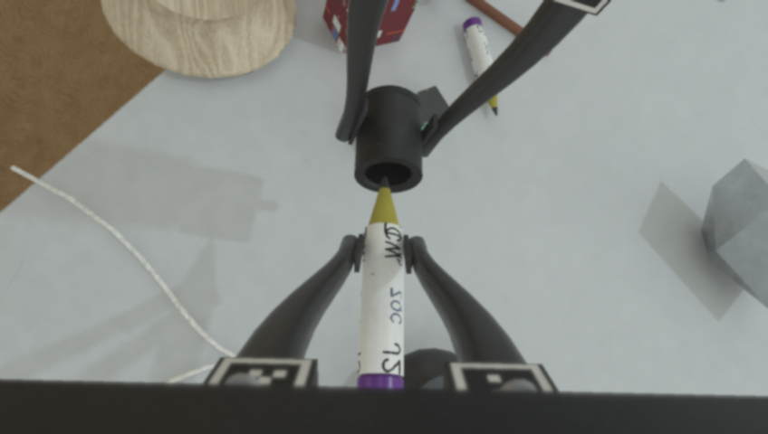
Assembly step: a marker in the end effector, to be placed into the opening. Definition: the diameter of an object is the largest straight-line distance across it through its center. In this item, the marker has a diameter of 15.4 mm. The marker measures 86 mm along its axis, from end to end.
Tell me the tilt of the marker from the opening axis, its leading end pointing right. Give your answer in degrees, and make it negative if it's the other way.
0
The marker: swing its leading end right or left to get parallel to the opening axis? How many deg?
0°
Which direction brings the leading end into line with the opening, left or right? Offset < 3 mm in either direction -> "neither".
neither
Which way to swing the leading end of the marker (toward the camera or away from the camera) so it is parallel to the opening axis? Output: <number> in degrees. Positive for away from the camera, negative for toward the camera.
0
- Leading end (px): (384, 177)
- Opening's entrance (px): (388, 176)
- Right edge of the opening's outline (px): (411, 177)
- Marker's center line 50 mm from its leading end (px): (382, 295)
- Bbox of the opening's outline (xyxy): [365, 163, 411, 188]
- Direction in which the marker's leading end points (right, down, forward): [0.02, -0.89, 0.46]
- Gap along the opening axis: 0.05 cm
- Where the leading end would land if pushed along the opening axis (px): (384, 176)
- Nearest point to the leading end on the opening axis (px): (388, 177)
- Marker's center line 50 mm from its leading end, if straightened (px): (382, 295)
